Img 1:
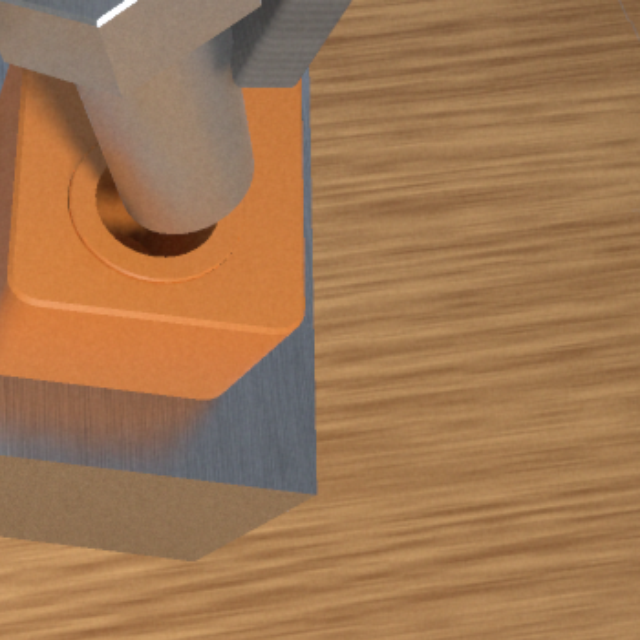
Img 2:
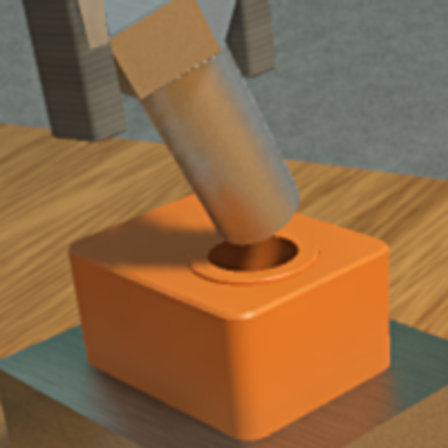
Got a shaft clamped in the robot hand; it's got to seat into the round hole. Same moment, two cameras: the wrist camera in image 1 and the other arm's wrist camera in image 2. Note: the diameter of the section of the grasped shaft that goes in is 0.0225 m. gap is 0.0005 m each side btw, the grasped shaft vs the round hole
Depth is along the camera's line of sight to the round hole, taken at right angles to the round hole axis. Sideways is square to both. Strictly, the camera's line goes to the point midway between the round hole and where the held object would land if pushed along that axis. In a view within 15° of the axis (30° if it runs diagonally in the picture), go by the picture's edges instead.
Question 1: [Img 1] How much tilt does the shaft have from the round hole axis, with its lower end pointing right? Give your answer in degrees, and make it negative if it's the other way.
24

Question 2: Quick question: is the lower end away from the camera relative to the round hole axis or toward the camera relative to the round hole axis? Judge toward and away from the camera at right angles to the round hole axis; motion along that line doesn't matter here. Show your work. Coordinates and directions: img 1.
Img 1: lower end at (185, 176), round hole at (157, 202)
Img 2: lower end at (257, 209), round hole at (253, 252)
Let g be the gap along the axis, d the offset away from img 1's camera, and s the offset to the right in img 1
s ≈ 1.7 mm
In img 1 it looks 5.9 mm out along the axis: 0.6 g + 0.8 d - 0.01 s = 5.9
In img 2 it looks 10.3 mm out along the axis: 0.92 g + 0.37 d + 0.09 s = 10.3
Solving: g = 11.5 mm, d = -1.3 mm
=> Toward

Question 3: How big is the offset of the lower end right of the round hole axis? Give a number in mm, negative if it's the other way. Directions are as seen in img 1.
1.7
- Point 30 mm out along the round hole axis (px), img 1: (223, 100)
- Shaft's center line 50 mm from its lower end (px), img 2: (167, 46)
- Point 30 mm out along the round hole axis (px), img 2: (243, 133)
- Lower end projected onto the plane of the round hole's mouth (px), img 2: (260, 253)
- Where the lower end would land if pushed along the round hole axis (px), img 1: (162, 211)
